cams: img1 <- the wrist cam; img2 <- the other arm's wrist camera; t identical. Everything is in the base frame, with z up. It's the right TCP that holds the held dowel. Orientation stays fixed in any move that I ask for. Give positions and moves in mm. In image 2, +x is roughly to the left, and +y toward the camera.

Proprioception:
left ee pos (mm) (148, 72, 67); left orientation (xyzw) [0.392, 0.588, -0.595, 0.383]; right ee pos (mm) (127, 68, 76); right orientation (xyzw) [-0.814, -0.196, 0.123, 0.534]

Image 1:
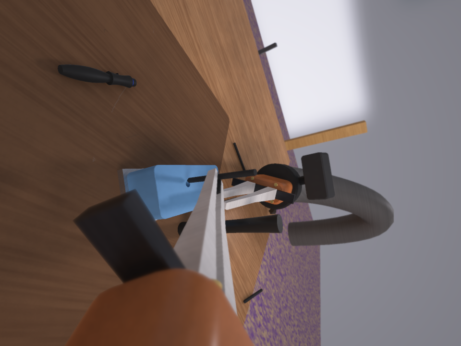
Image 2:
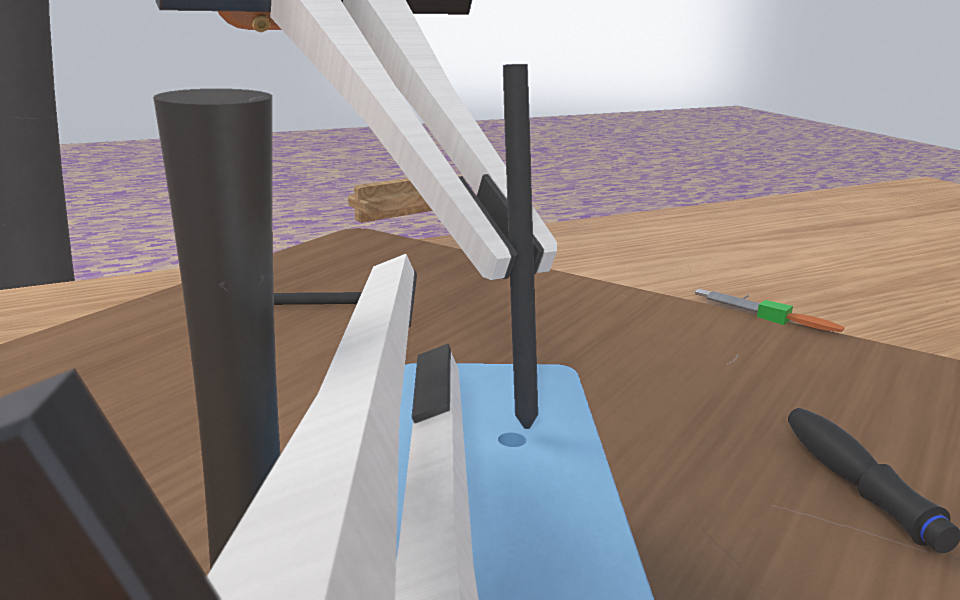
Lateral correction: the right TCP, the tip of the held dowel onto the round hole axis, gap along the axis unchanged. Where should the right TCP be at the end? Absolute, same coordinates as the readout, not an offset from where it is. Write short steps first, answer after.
Now at (127, 68, 76)
Move by (3, 2, 0)
x: 127 + 3 = 130
y: 68 + 2 = 70
z: 76 + 0 = 76
=> (130, 70, 76)

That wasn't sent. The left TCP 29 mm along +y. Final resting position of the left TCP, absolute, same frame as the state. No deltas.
(148, 101, 67)
